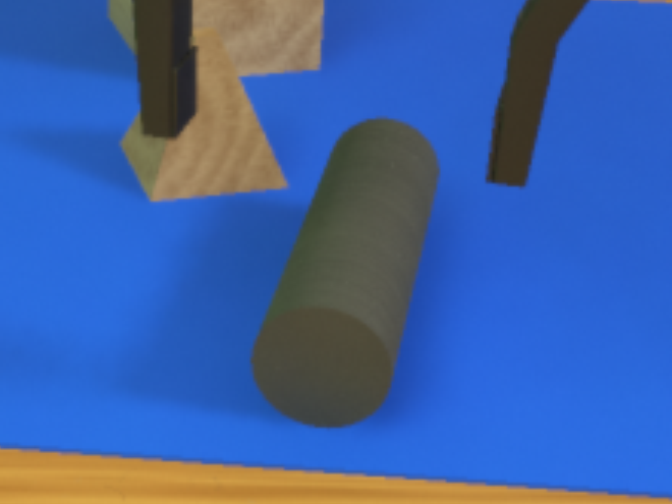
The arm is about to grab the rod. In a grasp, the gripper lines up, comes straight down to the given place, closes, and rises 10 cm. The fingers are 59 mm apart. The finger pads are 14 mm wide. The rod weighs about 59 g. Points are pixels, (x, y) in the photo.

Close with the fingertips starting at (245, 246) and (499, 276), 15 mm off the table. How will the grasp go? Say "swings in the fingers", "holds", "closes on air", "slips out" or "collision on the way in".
holds
